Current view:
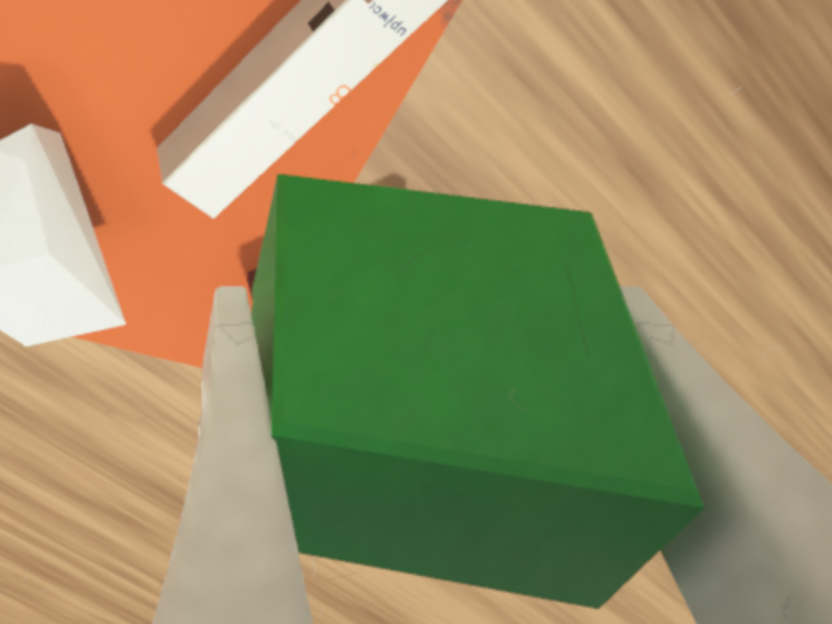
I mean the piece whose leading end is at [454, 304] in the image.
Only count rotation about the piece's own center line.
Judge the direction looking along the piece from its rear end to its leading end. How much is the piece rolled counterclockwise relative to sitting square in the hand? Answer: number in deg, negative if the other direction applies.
11.0

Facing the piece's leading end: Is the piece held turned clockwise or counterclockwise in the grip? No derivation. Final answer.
Clockwise

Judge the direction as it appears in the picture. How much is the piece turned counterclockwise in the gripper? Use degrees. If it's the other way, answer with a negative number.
-11.0
